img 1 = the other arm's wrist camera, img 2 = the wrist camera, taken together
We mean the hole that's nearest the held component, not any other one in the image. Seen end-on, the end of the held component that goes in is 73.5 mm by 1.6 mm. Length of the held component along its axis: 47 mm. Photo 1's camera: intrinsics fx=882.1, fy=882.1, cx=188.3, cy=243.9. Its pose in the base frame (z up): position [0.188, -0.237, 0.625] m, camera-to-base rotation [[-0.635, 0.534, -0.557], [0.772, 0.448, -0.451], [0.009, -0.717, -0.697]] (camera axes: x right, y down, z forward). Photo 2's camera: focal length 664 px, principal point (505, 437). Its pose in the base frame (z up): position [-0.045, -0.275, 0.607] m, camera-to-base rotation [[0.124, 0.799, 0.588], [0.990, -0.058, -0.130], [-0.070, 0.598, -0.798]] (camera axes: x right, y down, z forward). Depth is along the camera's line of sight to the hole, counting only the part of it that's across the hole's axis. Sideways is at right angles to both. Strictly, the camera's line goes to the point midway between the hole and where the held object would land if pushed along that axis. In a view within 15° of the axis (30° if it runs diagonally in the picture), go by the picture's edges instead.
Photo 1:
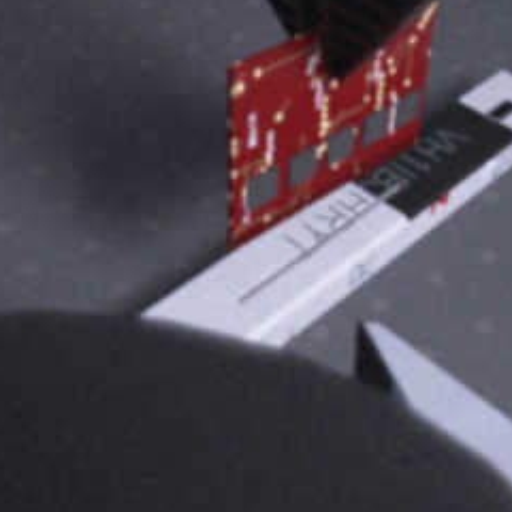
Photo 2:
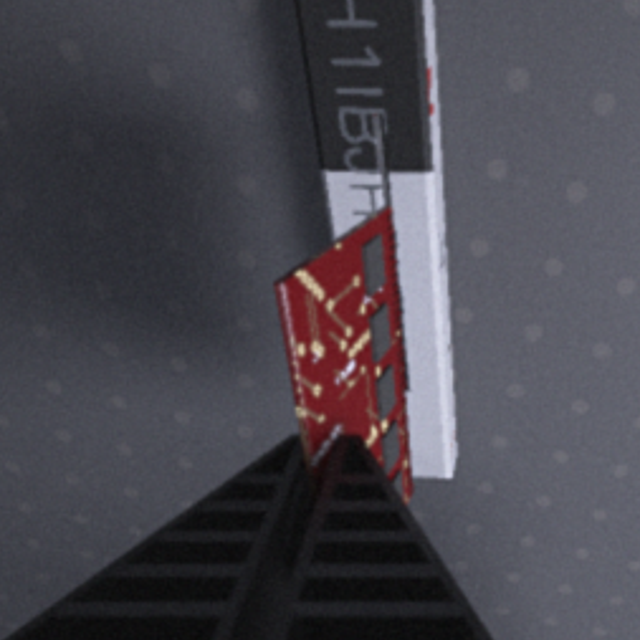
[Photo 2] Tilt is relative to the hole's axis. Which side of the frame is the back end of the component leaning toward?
Left
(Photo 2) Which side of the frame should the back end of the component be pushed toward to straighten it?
Right
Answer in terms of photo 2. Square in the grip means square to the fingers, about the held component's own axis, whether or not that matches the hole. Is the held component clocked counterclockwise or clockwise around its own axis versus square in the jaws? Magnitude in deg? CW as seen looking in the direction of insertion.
Clockwise, 1 degree
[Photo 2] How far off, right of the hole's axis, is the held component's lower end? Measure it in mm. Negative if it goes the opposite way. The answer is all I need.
+11.1
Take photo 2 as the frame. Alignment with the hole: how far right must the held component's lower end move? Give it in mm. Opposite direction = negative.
-11.1
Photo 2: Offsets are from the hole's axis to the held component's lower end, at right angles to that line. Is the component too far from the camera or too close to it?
Too far from the camera, by 7.6 mm.
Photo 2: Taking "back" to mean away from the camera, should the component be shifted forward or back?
forward
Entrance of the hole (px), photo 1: (327, 237)
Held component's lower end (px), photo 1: (329, 192)
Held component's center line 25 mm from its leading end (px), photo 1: (336, 105)
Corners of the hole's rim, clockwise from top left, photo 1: (239, 296), (399, 181), (404, 184), (244, 300)
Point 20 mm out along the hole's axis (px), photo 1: (335, 184)
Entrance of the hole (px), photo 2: (393, 270)
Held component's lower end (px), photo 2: (401, 366)
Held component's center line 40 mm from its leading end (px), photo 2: (330, 462)
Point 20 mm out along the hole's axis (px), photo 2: (376, 304)
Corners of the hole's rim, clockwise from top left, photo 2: (373, 119), (382, 119), (409, 387), (402, 387)
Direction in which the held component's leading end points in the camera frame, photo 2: [0.20, -0.53, 0.83]
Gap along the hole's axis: 28.1 mm
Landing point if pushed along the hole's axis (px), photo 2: (422, 312)
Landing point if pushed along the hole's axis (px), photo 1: (317, 268)
